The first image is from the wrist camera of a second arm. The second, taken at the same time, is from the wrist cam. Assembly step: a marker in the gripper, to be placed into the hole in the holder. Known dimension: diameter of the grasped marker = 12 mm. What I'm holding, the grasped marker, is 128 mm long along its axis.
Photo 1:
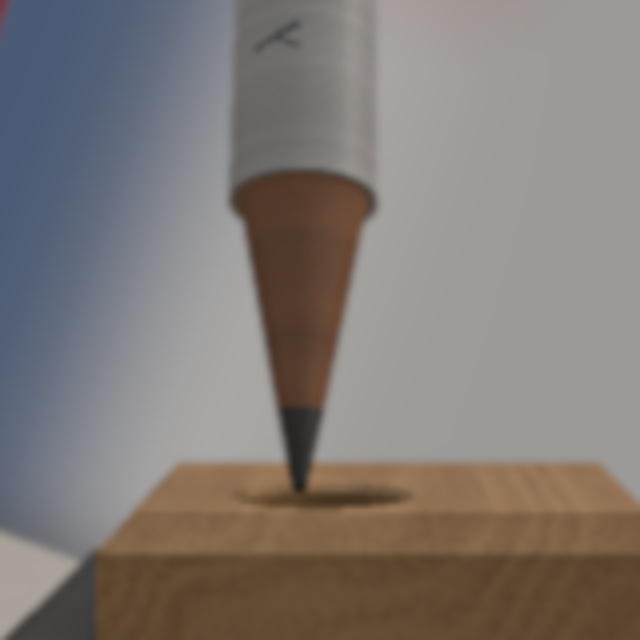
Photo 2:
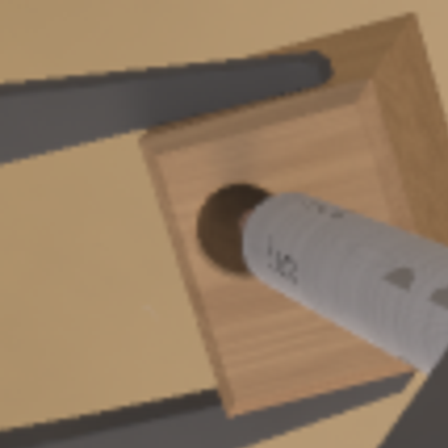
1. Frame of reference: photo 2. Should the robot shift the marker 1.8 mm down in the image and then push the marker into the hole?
No. Swing the marker's tail end 25 degrees left and 7 degrees down in the image, pivoting on its leading end. Then make that move, and push it straight in.
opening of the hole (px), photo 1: (321, 495)
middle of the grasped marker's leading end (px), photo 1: (299, 489)
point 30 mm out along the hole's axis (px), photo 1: (321, 88)
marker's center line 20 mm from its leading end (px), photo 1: (302, 247)
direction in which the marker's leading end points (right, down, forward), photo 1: [0.00, 0.92, -0.38]
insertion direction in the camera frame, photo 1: [0.00, 1.00, 0.07]
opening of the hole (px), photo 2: (242, 230)
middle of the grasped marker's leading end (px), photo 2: (241, 218)
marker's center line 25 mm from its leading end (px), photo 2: (293, 242)
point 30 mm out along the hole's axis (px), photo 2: (194, 296)
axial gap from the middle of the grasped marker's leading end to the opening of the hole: 0.4 mm
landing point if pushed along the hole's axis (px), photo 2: (242, 217)
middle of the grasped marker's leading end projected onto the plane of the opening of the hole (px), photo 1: (299, 494)
